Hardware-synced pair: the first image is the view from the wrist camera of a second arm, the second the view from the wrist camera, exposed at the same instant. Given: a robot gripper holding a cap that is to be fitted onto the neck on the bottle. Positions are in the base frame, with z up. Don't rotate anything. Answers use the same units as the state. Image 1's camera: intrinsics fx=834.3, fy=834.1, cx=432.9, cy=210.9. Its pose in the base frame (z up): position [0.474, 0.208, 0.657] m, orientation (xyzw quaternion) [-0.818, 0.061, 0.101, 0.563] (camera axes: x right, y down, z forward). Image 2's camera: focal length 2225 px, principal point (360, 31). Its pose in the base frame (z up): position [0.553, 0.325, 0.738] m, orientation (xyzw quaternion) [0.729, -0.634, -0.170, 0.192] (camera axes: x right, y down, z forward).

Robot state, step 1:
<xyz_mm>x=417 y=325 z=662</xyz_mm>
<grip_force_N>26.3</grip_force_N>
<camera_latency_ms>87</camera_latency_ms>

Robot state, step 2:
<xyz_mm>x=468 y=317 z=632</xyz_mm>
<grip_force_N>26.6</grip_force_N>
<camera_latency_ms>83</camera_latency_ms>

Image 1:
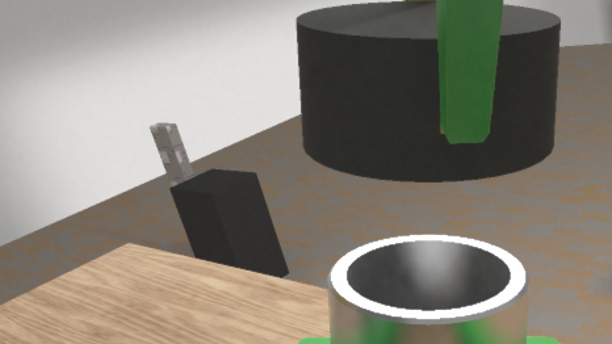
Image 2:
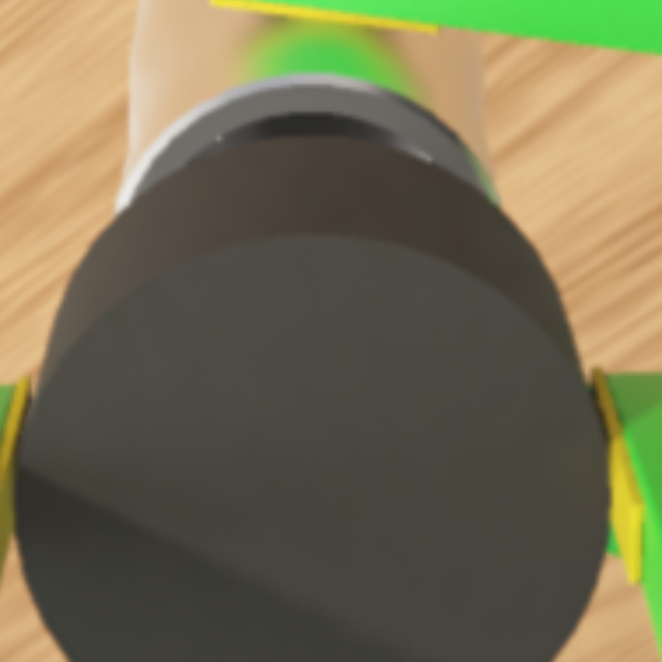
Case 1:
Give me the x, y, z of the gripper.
x=468 y=317 z=632
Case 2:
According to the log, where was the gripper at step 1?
x=417 y=325 z=662
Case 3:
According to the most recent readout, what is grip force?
26.6 N
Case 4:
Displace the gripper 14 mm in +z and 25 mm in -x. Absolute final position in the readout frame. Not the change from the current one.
x=443 y=317 z=646
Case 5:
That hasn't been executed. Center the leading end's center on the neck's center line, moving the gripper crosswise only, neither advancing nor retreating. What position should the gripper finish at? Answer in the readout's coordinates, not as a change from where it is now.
x=468 y=317 z=632
